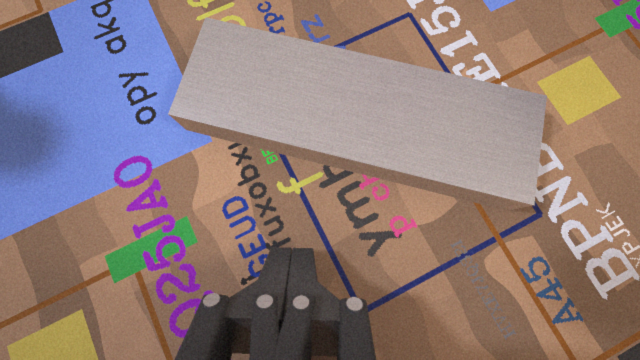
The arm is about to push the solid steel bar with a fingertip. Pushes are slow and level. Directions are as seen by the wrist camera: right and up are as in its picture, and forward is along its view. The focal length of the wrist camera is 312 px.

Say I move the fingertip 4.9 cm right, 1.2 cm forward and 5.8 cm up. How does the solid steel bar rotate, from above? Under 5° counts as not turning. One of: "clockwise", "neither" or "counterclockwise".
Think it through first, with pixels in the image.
The push goes from [292, 264] to [413, 116].
In the image, it goes mostly up.
The center of mass is at [356, 113].
The push's line passes right of the center of mass.
Pushing up, right of the center of mass, turns it counterclockwise.
Answer: counterclockwise

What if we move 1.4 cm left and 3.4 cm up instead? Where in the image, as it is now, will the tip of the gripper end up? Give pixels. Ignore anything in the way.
[254, 172]

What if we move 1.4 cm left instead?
[255, 264]
